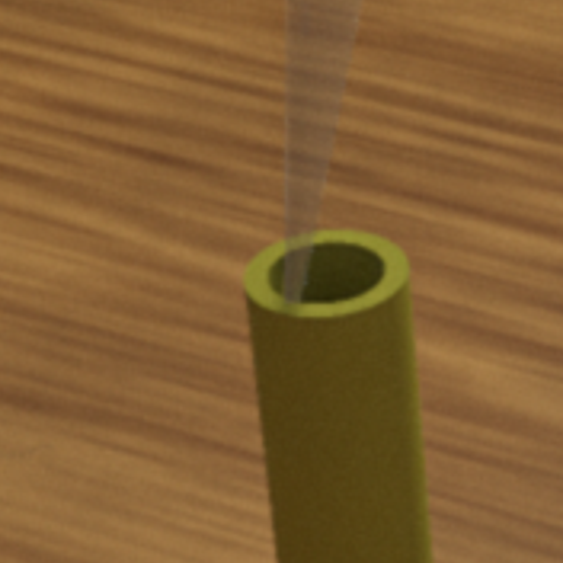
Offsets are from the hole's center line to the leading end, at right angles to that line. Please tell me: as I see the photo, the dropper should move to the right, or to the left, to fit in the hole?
To the right

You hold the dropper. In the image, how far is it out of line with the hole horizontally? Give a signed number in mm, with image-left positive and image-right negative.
+4.2 mm

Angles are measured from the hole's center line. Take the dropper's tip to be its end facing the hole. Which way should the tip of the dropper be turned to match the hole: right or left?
Right

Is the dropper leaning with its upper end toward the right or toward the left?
Its upper end is leaning toward the right.

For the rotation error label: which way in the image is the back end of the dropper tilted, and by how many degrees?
Right, 11°

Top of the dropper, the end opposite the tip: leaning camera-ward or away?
Away

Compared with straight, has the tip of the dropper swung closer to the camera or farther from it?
closer

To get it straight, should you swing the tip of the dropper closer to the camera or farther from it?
farther

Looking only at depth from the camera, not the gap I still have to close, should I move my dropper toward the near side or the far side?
Toward the far side.

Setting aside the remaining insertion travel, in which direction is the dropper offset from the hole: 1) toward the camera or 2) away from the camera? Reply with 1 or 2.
1

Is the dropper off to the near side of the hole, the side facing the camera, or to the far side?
near
